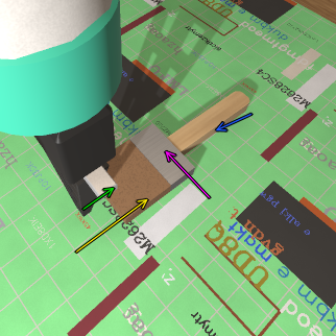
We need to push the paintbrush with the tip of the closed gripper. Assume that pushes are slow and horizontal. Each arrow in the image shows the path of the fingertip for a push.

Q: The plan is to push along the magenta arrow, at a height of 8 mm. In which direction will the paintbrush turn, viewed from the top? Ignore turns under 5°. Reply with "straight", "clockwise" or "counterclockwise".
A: straight
